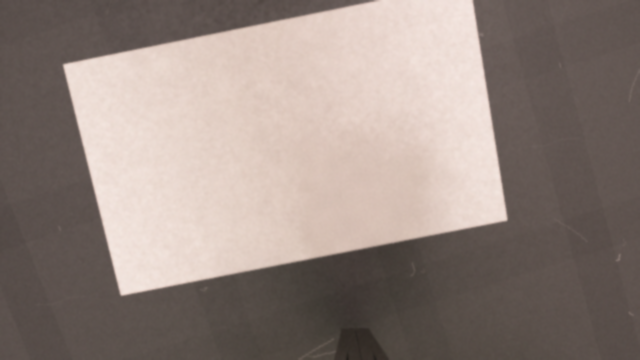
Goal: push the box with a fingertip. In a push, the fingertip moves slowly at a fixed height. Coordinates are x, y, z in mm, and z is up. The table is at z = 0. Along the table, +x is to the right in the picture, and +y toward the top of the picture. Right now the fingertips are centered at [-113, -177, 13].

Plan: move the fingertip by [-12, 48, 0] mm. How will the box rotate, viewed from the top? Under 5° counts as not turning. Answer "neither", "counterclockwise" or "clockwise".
neither

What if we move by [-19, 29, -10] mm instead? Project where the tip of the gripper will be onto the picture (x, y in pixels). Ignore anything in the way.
[292, 249]

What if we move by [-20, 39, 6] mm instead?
[286, 227]

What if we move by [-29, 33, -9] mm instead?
[258, 236]

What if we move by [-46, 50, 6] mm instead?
[190, 189]

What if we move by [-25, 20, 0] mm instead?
[269, 289]
